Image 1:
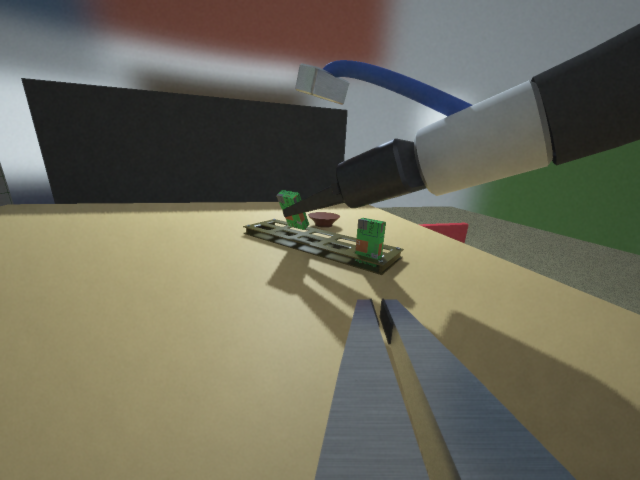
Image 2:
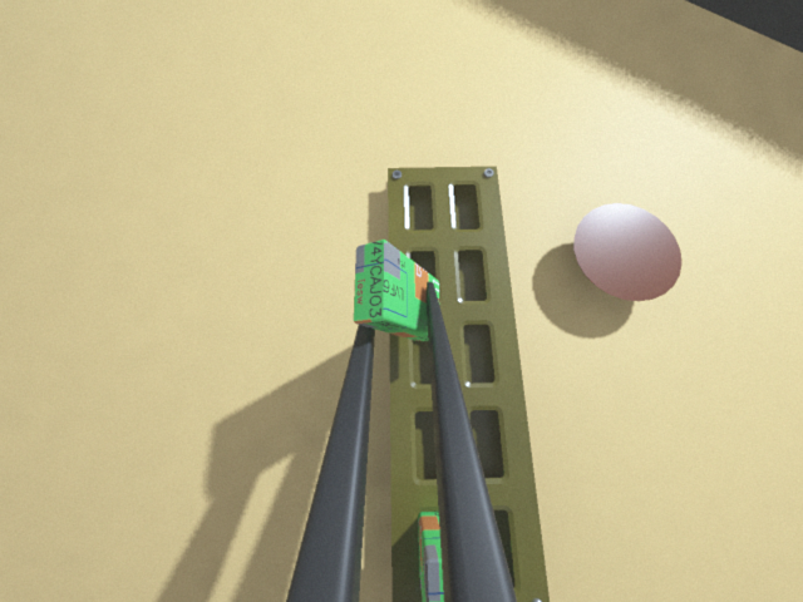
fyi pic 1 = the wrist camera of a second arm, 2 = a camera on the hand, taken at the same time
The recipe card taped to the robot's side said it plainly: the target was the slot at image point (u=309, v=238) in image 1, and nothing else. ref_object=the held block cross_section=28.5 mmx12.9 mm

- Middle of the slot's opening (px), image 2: (426, 353)
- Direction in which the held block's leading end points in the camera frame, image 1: [0.23, 0.73, 0.64]
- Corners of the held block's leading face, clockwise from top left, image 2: (415, 285), (437, 281), (439, 338), (416, 340)

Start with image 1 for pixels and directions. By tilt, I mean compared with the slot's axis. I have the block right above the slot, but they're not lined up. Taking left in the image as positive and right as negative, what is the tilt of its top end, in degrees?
16.7°

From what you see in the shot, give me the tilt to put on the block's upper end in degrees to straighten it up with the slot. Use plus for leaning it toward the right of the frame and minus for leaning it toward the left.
16.7°
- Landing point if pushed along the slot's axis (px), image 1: (298, 236)

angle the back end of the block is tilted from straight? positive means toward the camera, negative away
+22.6°
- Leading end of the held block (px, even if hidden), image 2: (427, 310)
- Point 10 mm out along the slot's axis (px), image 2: (428, 351)
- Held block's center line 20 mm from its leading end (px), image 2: (408, 300)

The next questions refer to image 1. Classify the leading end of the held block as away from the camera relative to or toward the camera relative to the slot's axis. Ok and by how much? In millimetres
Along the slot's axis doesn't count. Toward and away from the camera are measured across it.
11.5 mm away

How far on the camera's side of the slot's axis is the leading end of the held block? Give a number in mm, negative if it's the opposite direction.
-11.5
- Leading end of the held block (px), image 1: (298, 225)
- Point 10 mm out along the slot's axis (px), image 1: (310, 231)
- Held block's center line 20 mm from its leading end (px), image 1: (294, 213)
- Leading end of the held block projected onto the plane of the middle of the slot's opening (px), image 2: (425, 317)
